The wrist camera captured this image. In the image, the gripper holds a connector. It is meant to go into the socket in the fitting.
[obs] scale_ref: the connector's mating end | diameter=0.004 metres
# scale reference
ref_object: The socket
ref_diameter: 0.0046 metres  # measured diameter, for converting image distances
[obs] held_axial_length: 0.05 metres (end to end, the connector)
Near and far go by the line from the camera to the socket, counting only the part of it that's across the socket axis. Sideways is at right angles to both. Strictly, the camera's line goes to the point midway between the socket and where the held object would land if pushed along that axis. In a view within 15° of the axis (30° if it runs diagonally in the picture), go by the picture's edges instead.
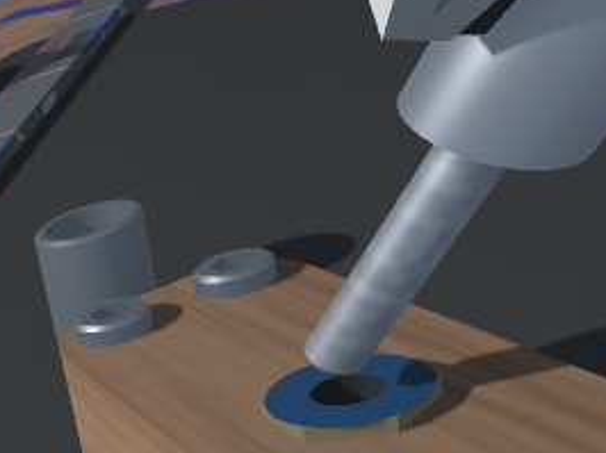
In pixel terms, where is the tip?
(329, 361)

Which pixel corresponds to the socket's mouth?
(347, 389)

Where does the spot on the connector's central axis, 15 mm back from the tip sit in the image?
(461, 168)

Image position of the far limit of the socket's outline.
(345, 375)

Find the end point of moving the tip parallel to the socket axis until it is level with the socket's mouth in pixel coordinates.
(332, 397)

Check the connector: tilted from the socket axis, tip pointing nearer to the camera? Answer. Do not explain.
no

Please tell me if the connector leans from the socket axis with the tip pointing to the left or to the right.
left

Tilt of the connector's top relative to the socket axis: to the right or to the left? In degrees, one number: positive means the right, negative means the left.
+29

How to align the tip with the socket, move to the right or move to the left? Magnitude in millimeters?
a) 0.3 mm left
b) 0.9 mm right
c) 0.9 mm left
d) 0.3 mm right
b

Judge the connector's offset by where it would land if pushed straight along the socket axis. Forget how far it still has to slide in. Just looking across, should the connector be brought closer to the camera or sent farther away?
farther away
